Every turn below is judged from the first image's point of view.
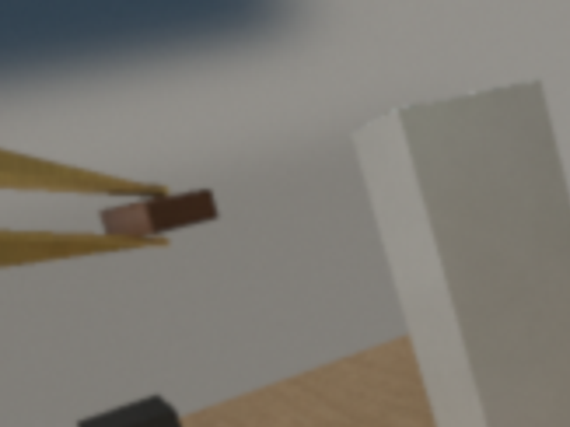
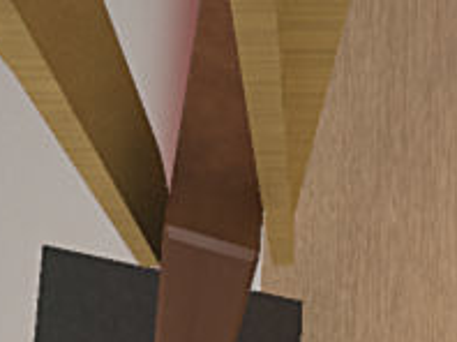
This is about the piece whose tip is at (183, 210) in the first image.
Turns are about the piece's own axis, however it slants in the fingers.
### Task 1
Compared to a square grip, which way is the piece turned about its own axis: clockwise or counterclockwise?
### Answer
counterclockwise

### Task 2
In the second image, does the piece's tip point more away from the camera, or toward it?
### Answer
away

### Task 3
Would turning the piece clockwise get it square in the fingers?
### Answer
yes
